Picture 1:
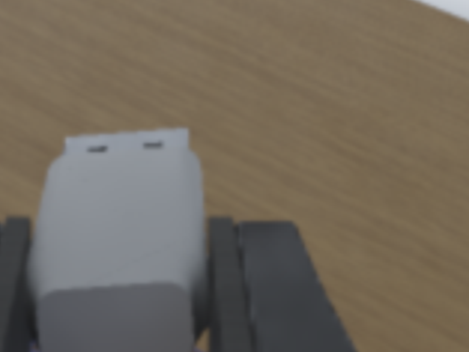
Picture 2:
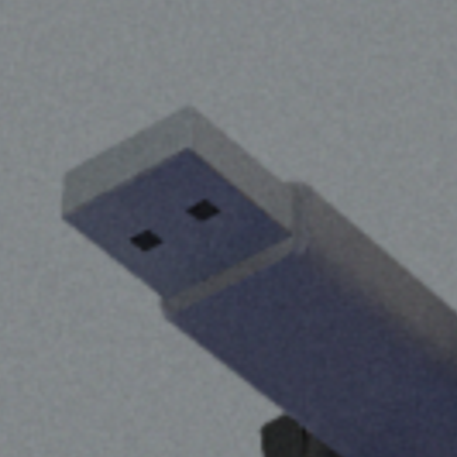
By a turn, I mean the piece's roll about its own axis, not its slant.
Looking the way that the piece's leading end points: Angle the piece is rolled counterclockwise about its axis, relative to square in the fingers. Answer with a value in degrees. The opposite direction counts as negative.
5

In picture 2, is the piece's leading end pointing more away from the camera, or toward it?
toward

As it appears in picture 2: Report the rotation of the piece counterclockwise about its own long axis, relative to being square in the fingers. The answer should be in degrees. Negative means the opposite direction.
-5

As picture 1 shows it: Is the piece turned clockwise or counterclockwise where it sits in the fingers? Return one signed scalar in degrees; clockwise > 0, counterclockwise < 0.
-5

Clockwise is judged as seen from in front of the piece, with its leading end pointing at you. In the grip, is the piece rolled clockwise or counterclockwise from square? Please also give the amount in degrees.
5 degrees clockwise
